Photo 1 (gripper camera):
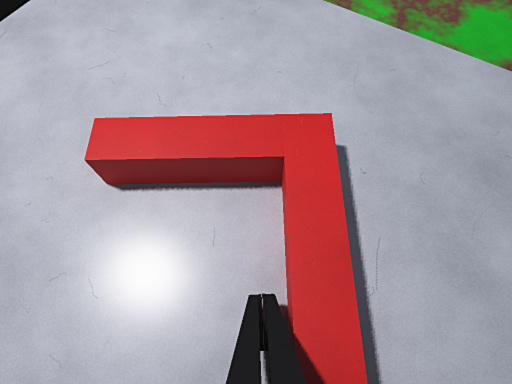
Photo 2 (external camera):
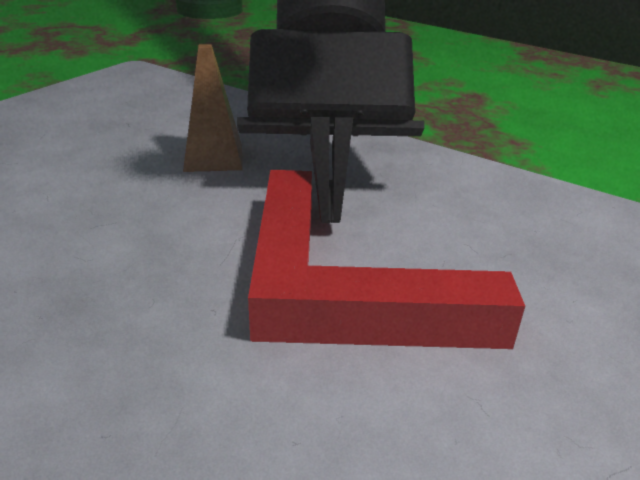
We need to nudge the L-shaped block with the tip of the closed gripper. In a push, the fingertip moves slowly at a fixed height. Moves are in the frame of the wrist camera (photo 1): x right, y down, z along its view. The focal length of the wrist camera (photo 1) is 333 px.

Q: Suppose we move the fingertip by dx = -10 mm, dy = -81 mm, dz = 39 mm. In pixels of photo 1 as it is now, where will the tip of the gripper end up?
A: (242, 135)

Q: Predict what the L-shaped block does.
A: It slides along with almost no turn.

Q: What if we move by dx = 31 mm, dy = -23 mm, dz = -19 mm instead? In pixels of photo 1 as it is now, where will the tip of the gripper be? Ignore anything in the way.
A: (338, 255)

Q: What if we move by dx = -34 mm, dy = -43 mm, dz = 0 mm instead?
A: (188, 205)
